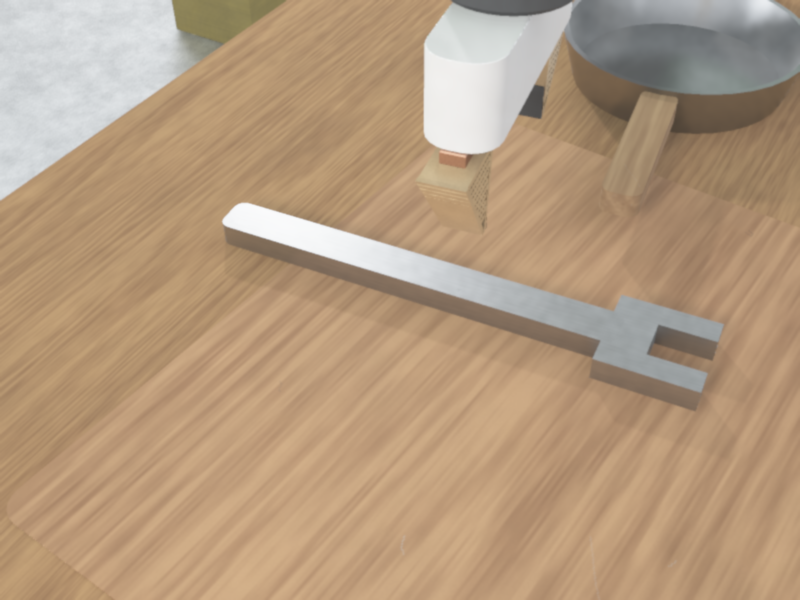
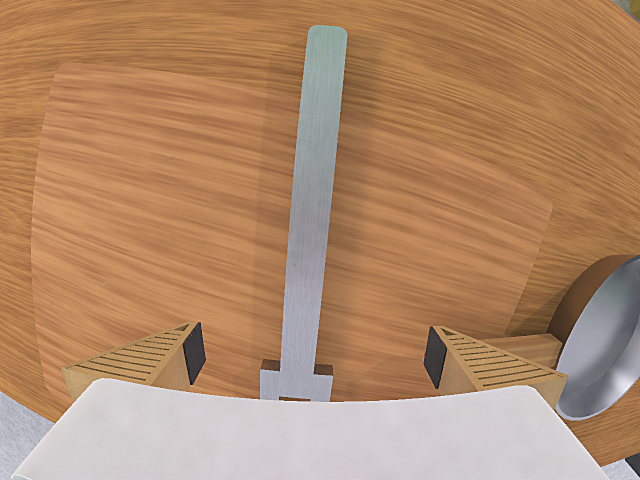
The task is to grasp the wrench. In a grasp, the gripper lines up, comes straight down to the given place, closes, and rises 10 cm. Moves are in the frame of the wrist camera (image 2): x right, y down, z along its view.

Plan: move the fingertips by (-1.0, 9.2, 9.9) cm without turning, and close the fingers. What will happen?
It swings in the fingers, since they grip too far from its center of mass.
